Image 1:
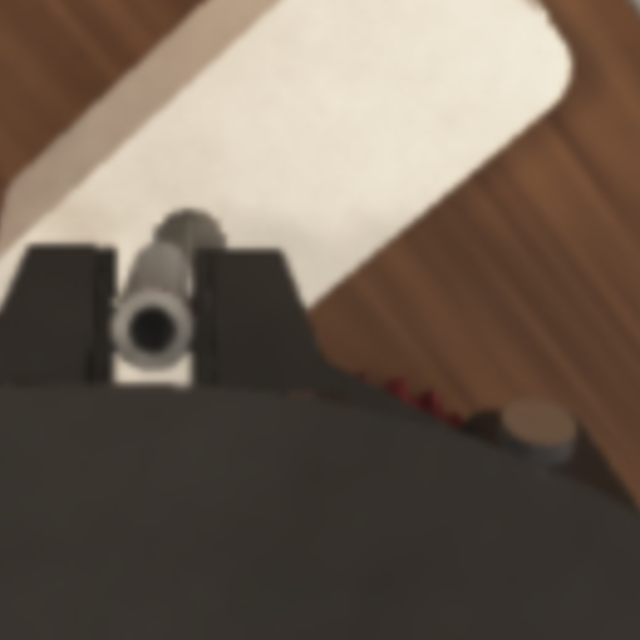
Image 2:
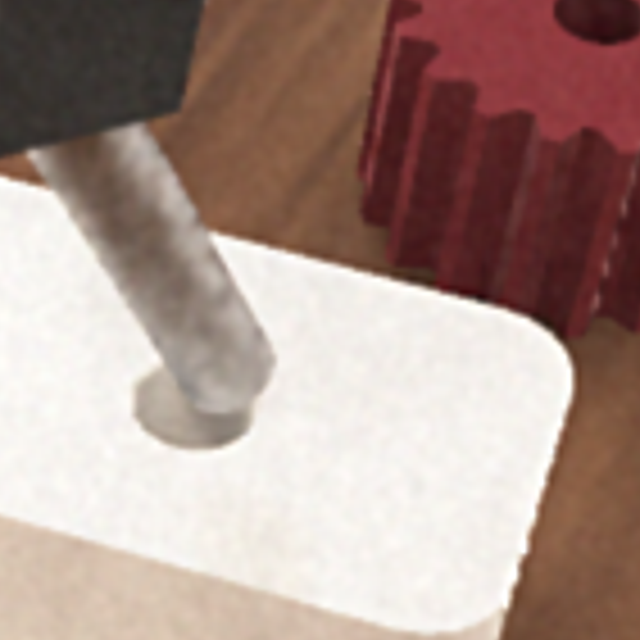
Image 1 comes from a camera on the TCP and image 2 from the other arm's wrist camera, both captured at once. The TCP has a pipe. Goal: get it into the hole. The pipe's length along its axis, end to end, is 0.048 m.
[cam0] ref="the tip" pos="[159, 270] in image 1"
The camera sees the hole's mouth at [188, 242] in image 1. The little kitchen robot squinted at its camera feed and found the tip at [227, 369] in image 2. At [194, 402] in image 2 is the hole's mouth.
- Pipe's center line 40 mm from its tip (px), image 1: [153, 316]
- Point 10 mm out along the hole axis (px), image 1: [188, 294]
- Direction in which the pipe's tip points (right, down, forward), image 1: [0.00, 0.08, 1.00]
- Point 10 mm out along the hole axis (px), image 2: [211, 283]
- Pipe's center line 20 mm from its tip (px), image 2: [111, 179]
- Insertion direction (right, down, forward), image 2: [-0.02, 0.63, 0.77]
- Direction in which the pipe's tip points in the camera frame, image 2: [0.40, 0.42, 0.81]
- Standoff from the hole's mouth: 5.7 mm
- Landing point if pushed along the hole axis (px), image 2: [217, 435]
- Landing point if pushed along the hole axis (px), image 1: [160, 241]

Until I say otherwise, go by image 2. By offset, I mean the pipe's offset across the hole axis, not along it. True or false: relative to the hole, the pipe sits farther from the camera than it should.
False

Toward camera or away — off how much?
2.5 mm toward the camera.

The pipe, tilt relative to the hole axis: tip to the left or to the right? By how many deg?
Right, 23 degrees

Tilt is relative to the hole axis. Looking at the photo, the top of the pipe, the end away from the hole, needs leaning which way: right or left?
right

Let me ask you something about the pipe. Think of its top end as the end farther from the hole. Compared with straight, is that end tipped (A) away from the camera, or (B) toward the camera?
B

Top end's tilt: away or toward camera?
toward

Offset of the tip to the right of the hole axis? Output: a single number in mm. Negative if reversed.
1.7

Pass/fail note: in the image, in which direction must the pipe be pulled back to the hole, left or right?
Left
